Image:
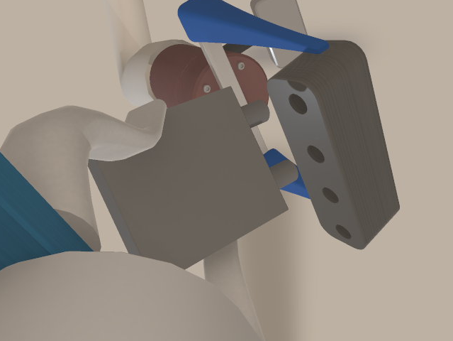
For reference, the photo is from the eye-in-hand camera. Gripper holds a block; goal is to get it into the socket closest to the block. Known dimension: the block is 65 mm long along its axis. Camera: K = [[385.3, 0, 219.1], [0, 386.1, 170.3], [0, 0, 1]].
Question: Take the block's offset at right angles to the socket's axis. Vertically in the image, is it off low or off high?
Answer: High

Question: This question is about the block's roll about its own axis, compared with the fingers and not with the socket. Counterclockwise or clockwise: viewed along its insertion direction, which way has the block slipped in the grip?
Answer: It has slipped counterclockwise in the grip.

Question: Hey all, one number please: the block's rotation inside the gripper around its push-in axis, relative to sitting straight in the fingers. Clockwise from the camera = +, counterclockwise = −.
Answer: -29°

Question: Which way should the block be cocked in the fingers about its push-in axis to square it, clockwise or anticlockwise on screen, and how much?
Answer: clockwise, 29°

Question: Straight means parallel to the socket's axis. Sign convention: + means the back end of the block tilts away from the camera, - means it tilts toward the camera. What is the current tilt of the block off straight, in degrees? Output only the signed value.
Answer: -10

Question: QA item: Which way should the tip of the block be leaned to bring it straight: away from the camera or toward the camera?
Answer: The tip should be leaned 10° toward the camera.

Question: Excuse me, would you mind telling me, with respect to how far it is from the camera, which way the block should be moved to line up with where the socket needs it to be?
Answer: Farther from the camera

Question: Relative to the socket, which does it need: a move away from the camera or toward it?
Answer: away

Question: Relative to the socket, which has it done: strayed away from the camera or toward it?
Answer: toward

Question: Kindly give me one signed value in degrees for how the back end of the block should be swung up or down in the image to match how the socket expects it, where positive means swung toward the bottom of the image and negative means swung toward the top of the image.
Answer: +13°

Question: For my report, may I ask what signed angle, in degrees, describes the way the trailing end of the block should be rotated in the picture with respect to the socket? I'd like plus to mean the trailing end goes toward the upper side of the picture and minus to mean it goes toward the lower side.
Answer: -13°

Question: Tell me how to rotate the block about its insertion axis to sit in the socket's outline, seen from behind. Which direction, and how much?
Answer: Clockwise, 29 degrees

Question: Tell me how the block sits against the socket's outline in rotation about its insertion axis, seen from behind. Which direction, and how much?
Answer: Counterclockwise, 29 degrees
